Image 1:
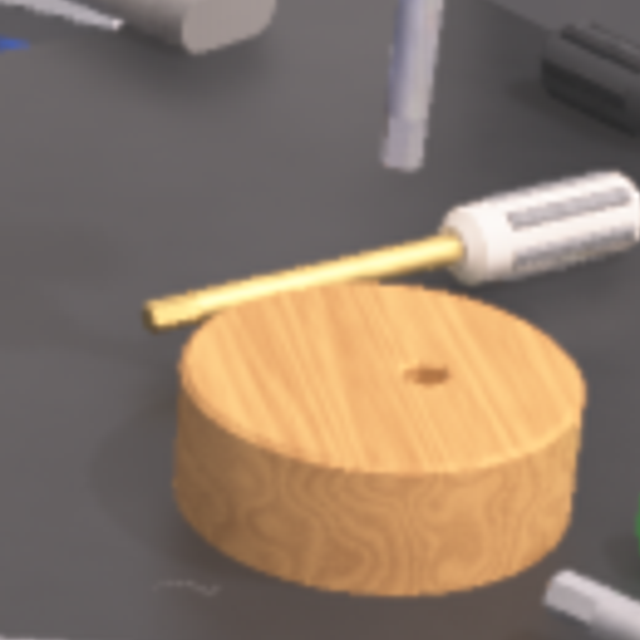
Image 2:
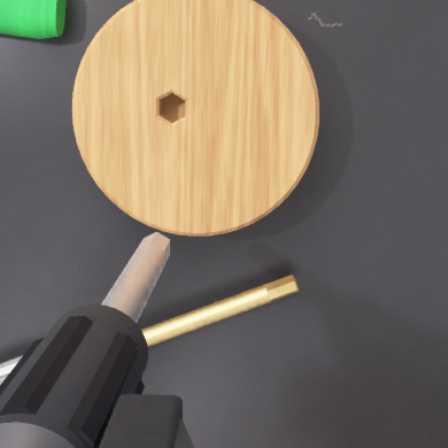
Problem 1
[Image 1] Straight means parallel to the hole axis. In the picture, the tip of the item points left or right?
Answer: left
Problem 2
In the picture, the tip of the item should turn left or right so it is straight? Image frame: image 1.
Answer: right
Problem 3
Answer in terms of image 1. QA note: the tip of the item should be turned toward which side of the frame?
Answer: Right
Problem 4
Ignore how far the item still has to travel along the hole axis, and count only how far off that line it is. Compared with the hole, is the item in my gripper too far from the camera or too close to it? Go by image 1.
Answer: It's too far from the camera.
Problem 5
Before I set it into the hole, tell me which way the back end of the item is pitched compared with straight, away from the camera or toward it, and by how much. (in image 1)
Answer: Away from the camera by 5.2°
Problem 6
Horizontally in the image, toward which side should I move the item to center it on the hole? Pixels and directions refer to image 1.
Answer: The right.
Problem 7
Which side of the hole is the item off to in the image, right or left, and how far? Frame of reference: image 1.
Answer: Left, 7.8 mm
